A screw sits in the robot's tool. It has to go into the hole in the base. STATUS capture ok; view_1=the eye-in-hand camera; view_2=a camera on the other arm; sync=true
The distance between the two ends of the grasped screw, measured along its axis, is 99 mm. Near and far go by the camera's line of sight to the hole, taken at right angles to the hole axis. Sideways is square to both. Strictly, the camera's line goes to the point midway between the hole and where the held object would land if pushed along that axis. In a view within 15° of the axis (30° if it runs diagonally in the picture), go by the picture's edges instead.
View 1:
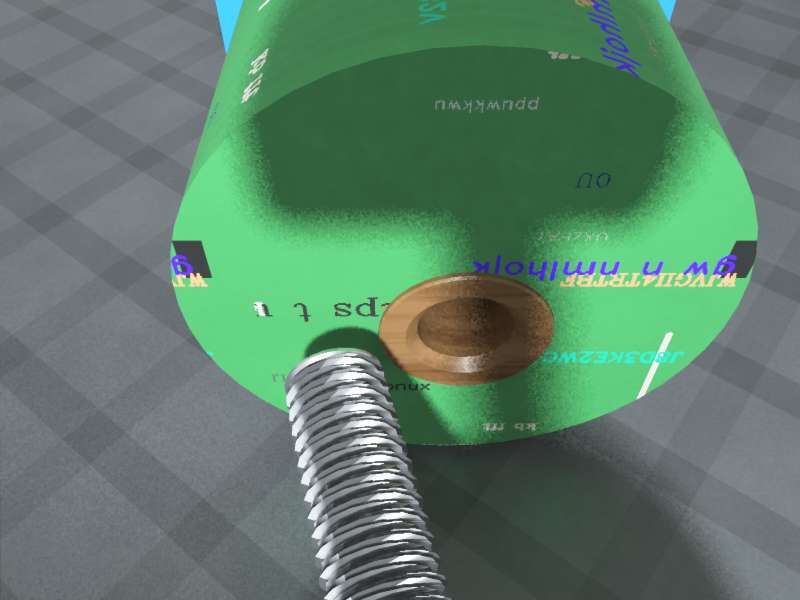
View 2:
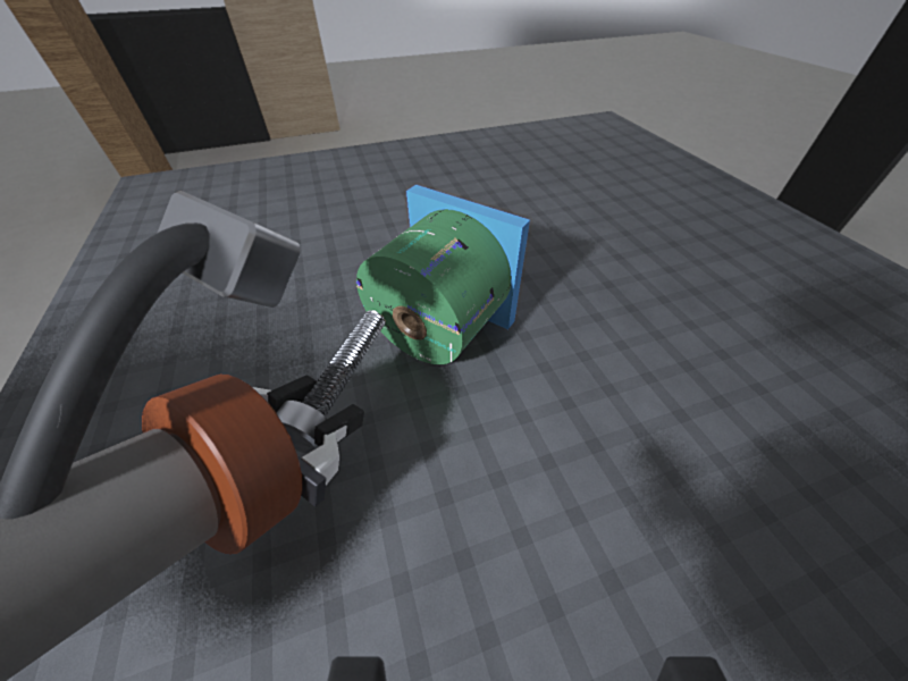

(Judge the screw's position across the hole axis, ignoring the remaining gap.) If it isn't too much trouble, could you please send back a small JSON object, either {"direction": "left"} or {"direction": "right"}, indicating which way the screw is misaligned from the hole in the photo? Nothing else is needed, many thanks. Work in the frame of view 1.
{"direction": "left"}
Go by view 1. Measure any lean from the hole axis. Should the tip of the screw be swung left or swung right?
It should be swung right.
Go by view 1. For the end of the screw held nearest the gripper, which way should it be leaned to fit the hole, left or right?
left
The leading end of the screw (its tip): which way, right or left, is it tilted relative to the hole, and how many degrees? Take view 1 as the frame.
Left, 14.6°
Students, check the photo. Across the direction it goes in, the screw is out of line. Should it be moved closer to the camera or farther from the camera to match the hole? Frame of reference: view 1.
Farther
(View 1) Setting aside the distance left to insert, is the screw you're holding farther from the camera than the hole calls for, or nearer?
Nearer
